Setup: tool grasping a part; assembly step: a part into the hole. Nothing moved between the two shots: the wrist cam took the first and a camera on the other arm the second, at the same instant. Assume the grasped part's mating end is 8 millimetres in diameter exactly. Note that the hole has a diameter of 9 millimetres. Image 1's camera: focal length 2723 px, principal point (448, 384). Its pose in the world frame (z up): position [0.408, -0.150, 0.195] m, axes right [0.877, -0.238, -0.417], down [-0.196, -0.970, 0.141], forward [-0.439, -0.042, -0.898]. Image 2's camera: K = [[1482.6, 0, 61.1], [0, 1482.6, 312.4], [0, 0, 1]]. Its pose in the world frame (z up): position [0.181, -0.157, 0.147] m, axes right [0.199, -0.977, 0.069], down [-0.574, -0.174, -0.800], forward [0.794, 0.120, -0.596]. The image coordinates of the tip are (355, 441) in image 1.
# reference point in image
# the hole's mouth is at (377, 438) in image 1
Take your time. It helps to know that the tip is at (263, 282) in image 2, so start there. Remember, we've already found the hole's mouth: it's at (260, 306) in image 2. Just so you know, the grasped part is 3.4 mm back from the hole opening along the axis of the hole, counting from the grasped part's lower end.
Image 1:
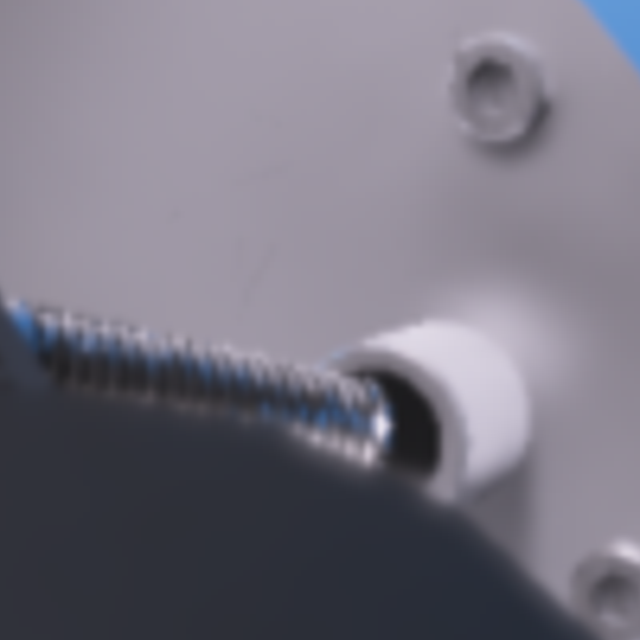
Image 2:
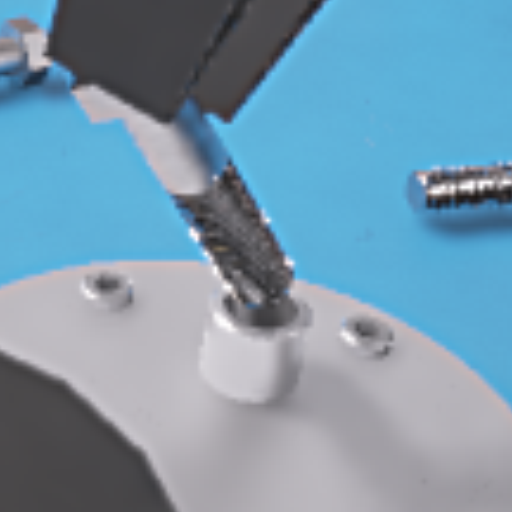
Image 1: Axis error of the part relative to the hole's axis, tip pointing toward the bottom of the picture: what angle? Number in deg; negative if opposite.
+26
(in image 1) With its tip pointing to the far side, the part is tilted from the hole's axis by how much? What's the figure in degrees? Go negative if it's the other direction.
-24
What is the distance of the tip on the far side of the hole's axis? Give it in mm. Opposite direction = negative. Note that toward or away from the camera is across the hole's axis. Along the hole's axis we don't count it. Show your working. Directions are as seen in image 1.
Image 1: tip at (355, 441), hole at (377, 438)
Image 2: tip at (263, 282), hole at (260, 306)
Let g be the gap along the axis, d the offset away from image 1's camera, and s the offset downward in image 1
s ≈ -0.3 mm
In image 1 it looks 1.4 mm out along the axis: 0.47 g + 0.88 d = 1.4
In image 2 it looks 2.9 mm out along the axis: 0.82 g - 0.57 d + 0.07 s = 2.9
Solving: g = 3.4 mm, d = -0.2 mm
So: -0.2
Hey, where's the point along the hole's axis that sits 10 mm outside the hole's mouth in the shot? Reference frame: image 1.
(304, 464)
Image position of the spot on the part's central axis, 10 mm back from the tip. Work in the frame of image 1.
(218, 413)
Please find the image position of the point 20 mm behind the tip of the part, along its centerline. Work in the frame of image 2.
(207, 189)
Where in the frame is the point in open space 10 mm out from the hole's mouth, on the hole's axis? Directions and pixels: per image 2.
(273, 237)
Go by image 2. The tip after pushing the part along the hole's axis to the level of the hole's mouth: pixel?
(258, 305)
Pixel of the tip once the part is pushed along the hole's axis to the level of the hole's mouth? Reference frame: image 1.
(379, 433)
